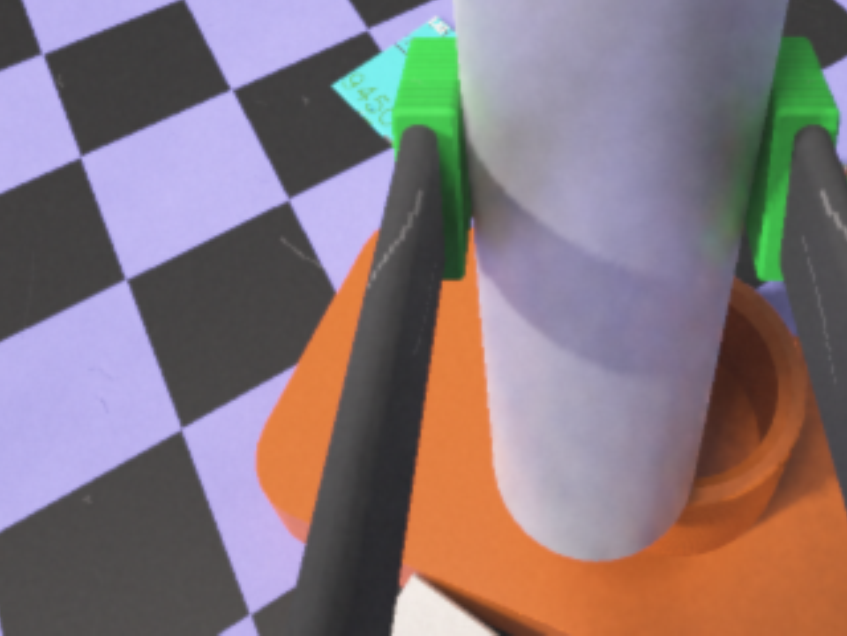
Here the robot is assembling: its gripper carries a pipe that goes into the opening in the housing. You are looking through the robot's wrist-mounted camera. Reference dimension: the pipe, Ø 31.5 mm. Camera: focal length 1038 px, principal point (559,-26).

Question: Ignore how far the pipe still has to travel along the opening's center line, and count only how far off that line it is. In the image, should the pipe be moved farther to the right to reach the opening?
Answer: Yes

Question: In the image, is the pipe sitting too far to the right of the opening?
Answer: No

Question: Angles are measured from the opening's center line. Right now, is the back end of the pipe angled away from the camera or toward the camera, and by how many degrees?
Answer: Away from the camera, 5 degrees

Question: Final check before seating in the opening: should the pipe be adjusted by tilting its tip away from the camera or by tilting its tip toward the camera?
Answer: It should be adjusted by tilting its tip 5° away from the camera.

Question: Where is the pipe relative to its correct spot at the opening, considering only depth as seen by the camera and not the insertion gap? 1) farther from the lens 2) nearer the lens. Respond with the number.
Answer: 2

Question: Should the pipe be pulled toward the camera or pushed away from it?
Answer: pushed
